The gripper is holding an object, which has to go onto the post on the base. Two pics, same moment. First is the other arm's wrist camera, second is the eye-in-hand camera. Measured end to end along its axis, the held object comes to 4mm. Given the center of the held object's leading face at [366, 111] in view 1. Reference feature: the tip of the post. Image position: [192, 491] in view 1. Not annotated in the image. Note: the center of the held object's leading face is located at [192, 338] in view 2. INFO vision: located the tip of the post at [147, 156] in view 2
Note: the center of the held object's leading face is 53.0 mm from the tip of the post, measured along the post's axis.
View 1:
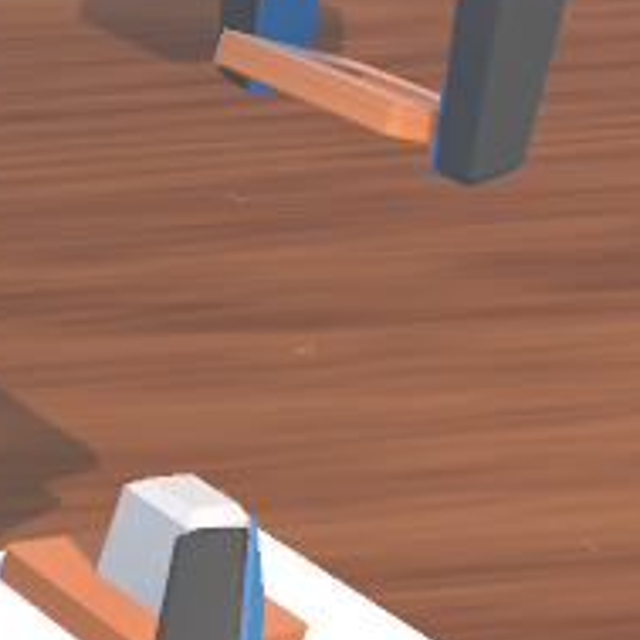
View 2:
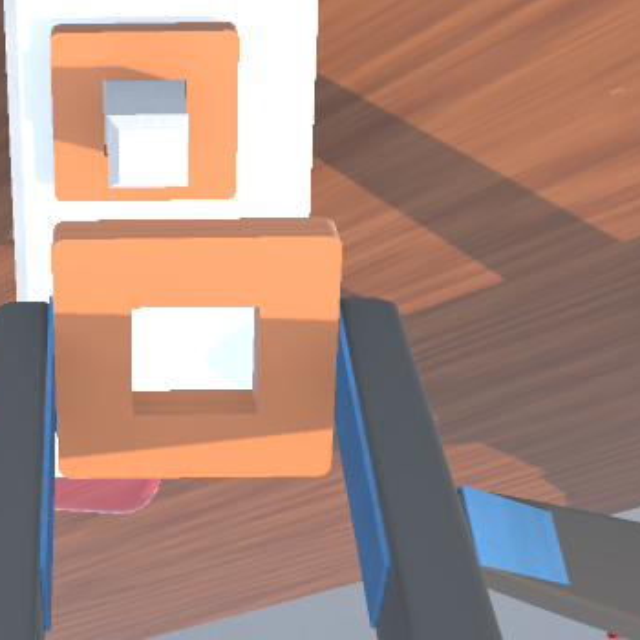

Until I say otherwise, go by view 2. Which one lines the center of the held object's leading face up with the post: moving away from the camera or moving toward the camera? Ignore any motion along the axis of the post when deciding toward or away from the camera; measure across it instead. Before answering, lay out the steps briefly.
View 2: leading end at [192, 338], post at [147, 156]
View 1: leading end at [366, 111], post at [192, 491]
Let g be the gap along the axis, d the offset away from view 2's camera, and s the offset to the right in view 2
s ≈ 3.4 mm
In view 2 it looks 19.7 mm out along the axis: 0.45 g + 0.89 d - 0.02 s = 19.7
In view 1 it looks 50.6 mm out along the axis: 0.94 g - 0.29 d - 0.18 s = 50.6
Solving: g = 53.1 mm, d = -4.6 mm
=> away

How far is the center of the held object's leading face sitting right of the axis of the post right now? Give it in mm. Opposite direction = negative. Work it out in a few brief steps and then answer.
Leading end at [192, 338], post at [147, 156]
Gap along the axis ≈ 53.0 mm
Pushed straight on, it lands at [168, 126]
Its miss has a component of 23.0 px right
Scale that way ≈ 6.76 px/mm
Offset = 23.0 / 6.76 = 3.4 mm
=> 3.4

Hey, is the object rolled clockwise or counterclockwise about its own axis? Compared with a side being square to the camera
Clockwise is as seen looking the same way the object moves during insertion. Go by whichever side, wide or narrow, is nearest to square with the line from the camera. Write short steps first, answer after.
Across its leading end, its midline runs from [56, 339] to [329, 336]
Square to the camera, that would run from [57, 352] to [329, 324]
So it's rolled about 6° clockwise
=> clockwise

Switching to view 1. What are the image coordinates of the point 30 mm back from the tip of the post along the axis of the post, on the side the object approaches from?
[267, 271]

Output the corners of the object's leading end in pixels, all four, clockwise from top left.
[208, 60], [346, 90], [517, 161], [389, 137]

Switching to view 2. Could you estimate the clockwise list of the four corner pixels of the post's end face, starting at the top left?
[118, 130], [176, 129], [176, 181], [119, 182]

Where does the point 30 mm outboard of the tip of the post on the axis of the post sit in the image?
[156, 264]

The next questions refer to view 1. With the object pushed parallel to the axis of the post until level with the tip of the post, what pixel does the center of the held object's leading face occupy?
[233, 498]

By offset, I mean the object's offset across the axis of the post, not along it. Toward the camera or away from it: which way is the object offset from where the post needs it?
Away

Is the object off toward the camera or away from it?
away
